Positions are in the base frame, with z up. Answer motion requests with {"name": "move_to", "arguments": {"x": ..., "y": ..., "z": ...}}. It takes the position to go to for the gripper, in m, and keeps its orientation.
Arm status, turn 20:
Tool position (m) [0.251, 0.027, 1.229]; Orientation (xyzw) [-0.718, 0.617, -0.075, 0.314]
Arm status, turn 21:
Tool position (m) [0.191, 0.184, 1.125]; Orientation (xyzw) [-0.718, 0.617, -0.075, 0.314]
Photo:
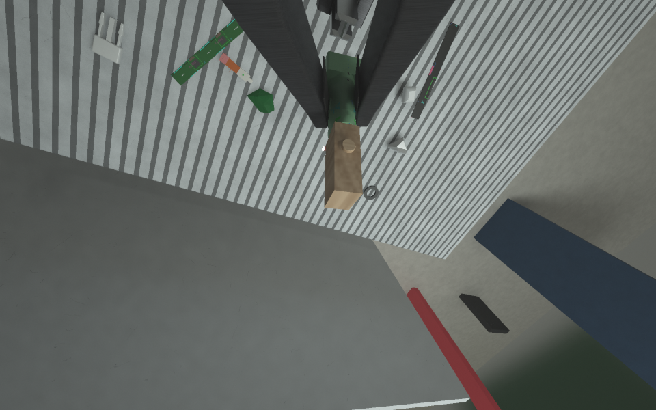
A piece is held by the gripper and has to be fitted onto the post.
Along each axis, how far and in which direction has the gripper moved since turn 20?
[-0.060, 0.157, -0.104]
